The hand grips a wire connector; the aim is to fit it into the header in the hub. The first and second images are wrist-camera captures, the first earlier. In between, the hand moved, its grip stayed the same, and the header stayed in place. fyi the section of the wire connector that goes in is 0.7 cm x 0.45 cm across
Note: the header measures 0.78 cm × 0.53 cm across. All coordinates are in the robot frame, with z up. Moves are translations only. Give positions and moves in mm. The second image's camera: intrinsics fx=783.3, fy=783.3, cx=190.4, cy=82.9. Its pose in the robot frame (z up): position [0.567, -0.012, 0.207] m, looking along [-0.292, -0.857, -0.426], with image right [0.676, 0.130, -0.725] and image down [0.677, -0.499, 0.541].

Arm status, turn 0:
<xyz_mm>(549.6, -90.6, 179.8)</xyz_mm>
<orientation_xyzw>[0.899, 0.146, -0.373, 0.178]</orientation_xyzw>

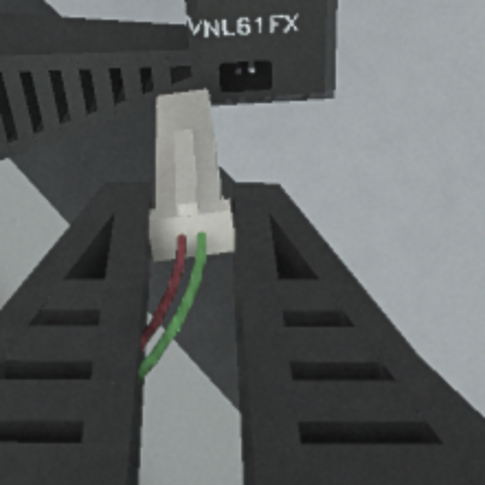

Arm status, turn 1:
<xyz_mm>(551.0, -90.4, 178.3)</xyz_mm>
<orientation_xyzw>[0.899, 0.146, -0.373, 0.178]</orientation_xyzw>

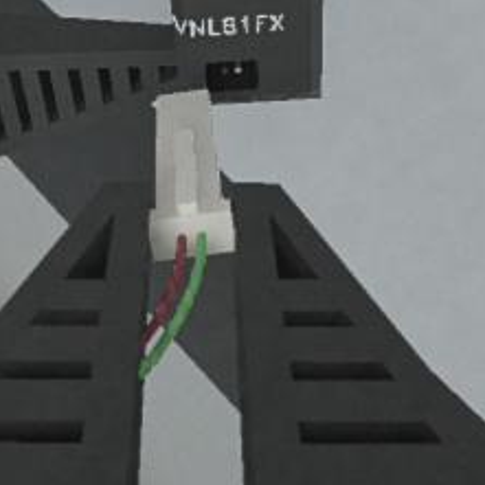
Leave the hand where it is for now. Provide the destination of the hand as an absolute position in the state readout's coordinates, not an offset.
(551.0, -90.4, 178.3)
